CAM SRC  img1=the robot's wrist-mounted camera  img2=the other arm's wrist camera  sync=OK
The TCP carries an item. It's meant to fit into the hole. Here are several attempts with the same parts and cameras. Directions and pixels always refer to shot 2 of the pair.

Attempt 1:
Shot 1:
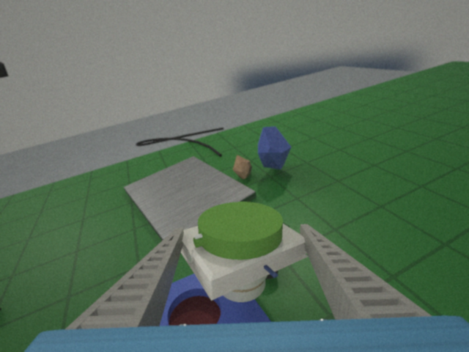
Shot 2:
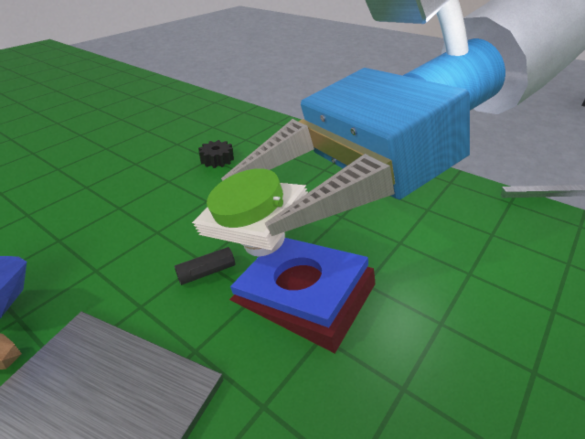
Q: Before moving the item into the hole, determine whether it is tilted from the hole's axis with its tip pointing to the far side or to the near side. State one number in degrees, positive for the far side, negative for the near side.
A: 4
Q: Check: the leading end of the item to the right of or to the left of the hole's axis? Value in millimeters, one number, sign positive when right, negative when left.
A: -15.9
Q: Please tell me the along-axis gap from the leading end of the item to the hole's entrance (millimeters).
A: 12.8

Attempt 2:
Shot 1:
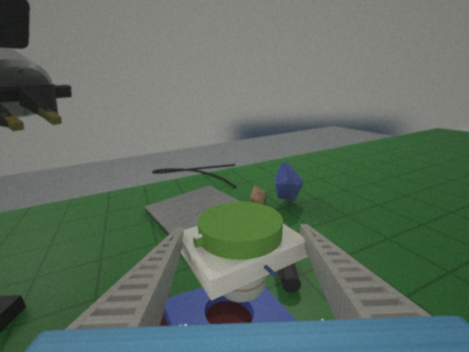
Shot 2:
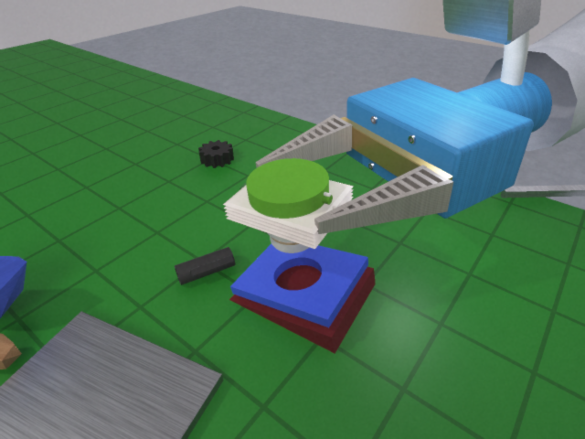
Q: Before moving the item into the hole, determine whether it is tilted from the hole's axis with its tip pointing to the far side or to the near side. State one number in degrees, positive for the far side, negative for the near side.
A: 6
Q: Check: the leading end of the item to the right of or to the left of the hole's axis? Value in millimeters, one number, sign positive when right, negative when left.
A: 1.5
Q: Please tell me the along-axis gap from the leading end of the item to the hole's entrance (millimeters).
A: 22.8

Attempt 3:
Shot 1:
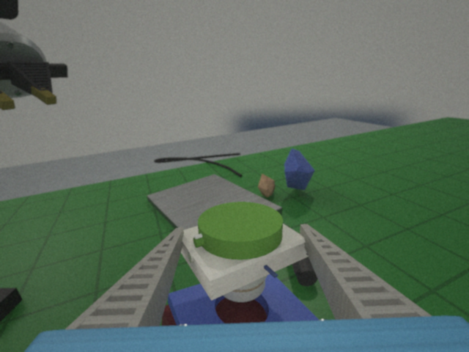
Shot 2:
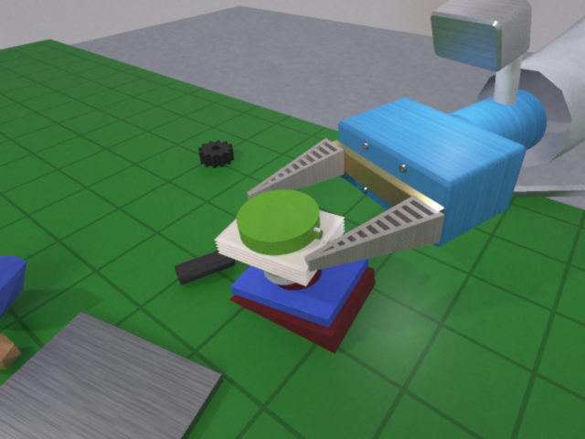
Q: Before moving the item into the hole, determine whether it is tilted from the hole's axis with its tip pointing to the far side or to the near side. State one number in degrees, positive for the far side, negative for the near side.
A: 6
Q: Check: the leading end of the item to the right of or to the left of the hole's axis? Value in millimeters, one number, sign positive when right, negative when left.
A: -6.3
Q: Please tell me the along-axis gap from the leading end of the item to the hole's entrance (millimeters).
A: 8.6

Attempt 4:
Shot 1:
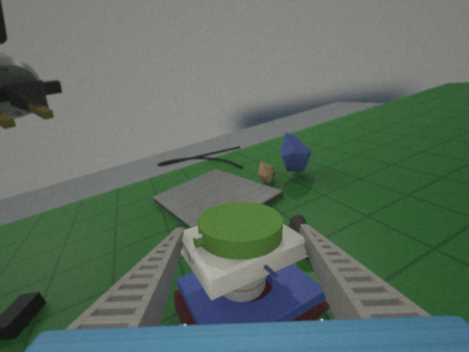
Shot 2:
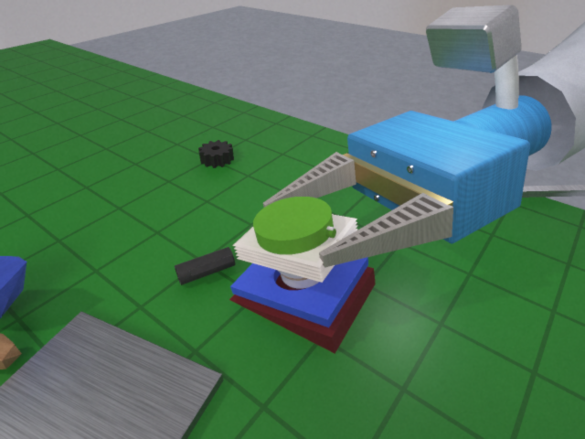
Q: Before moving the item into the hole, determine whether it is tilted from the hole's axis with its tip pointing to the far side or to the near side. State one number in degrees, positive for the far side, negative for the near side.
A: -1
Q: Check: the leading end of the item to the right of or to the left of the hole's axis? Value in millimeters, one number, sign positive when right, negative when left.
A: 3.6
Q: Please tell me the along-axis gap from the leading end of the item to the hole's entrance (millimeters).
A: 0.3

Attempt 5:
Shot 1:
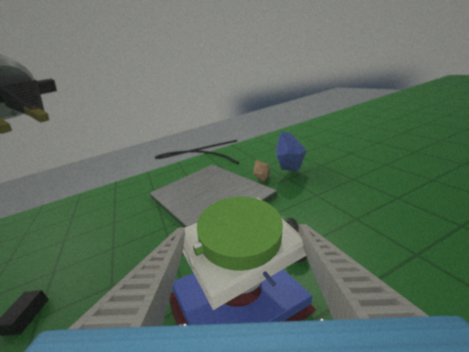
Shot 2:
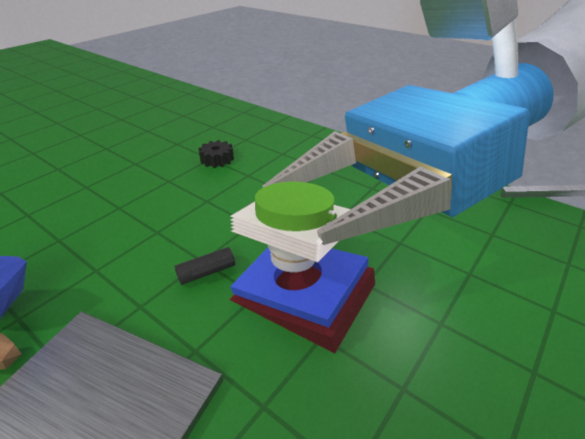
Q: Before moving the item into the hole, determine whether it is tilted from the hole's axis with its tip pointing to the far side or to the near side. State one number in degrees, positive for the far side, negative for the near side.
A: -4
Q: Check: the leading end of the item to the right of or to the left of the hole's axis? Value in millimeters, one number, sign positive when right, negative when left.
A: -1.0
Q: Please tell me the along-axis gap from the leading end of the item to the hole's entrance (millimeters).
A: 9.7

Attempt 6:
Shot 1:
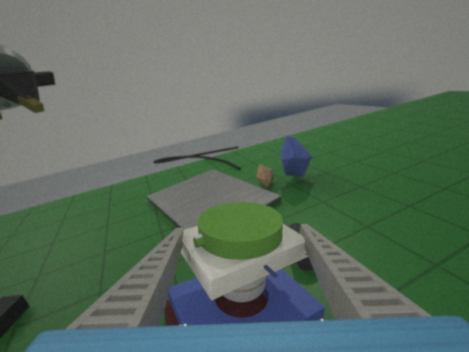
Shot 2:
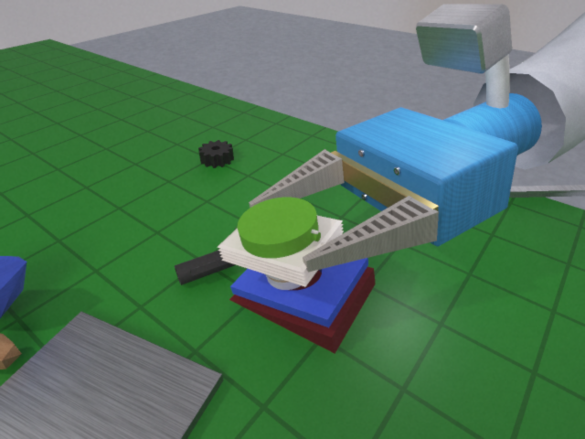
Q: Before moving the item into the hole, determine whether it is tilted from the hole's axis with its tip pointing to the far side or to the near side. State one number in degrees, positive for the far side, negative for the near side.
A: 2
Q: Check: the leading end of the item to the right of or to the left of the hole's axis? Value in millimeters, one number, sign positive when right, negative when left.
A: -5.4
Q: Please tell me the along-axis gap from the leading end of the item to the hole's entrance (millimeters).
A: 2.0
